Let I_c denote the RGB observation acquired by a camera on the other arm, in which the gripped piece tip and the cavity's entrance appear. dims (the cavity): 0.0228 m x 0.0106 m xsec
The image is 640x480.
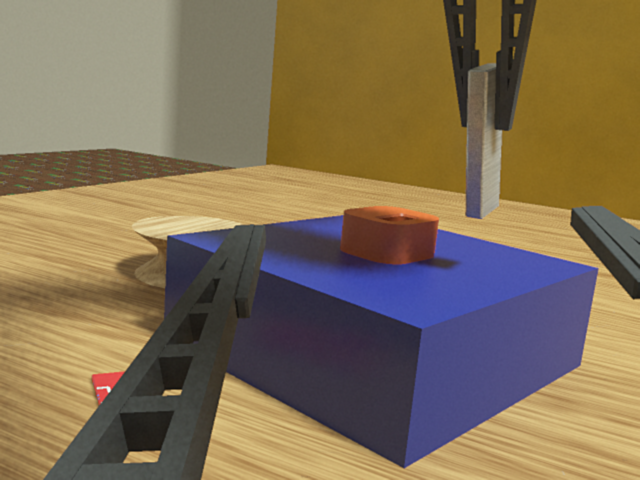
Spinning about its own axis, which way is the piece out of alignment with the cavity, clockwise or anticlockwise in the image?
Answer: It's out anticlockwise.

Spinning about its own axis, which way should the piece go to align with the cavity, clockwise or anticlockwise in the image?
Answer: It should go clockwise.

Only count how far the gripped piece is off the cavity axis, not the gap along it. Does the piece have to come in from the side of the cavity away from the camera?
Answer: No

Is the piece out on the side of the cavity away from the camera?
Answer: No

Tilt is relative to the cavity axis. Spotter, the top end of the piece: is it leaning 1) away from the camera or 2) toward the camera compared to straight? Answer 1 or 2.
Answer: 2

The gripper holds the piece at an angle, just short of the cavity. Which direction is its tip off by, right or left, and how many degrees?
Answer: Right, 6 degrees

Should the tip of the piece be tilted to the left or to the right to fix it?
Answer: The tip should be tilted to the left.

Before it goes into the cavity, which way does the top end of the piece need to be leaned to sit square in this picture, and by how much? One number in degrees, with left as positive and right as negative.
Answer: -6°

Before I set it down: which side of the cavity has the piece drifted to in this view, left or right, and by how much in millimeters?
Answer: Right, 40 millimeters

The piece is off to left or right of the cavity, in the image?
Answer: Right

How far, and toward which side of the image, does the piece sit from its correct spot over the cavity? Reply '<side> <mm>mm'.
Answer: right 40mm
